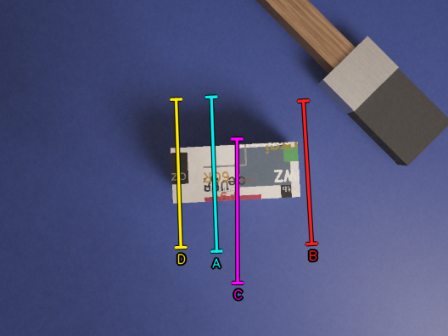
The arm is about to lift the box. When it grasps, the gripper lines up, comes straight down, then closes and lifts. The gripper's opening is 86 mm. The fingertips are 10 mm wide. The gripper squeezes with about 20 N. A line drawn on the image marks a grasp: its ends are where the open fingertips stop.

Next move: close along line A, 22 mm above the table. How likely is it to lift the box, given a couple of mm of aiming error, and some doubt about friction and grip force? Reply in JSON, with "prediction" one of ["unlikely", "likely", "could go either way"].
{"prediction": "likely"}
